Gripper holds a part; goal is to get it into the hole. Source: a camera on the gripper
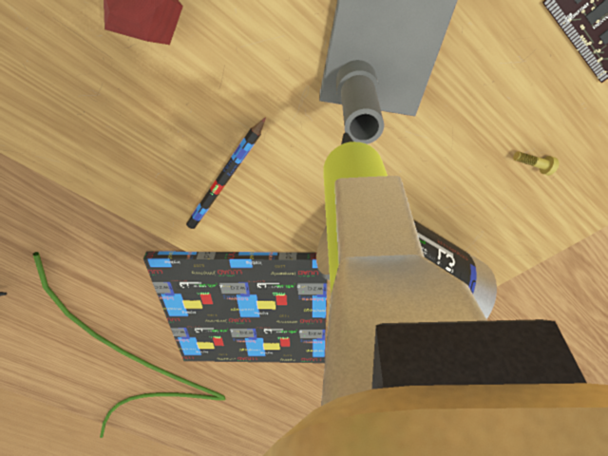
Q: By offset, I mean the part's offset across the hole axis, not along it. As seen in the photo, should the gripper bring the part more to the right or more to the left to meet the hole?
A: It should bring it more to the right.
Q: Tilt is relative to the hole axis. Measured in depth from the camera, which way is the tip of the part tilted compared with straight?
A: Away from the camera
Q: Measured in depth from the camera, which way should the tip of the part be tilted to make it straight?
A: Toward the camera
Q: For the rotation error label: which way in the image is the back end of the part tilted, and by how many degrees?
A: Right, 3°
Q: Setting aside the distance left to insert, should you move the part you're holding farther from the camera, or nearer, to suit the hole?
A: Nearer
